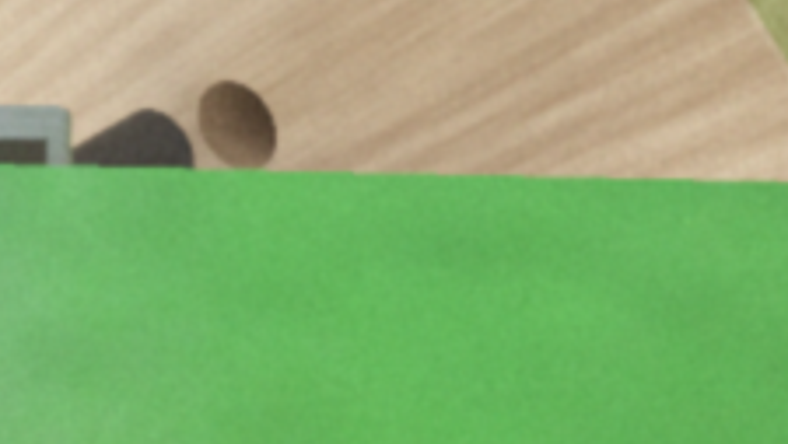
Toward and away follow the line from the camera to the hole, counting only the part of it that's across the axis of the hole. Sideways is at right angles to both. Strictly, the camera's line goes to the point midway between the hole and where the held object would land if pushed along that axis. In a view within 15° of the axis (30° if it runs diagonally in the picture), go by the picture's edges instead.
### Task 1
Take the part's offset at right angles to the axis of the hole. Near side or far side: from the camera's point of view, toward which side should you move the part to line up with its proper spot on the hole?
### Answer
Near side
